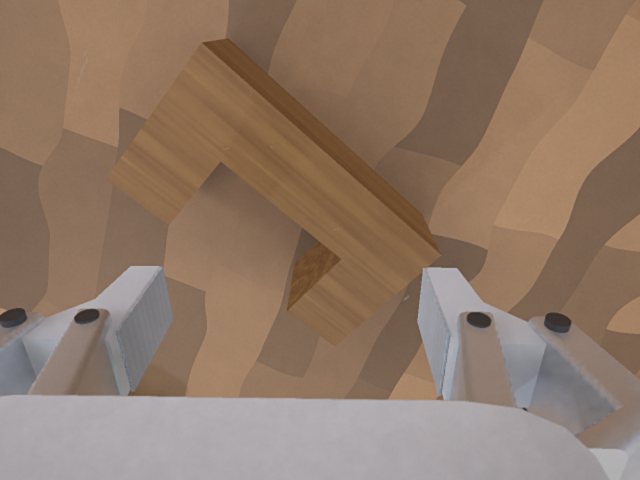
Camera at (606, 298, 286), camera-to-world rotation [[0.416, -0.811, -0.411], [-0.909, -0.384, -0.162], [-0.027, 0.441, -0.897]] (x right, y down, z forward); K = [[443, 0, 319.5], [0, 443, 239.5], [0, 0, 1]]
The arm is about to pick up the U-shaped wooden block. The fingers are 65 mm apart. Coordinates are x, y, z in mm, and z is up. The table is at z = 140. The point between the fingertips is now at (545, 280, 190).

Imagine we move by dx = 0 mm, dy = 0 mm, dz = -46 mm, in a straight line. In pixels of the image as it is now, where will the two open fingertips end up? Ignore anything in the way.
(211, 222) and (397, 222)

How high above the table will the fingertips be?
5 mm

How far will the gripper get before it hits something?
About 21 mm
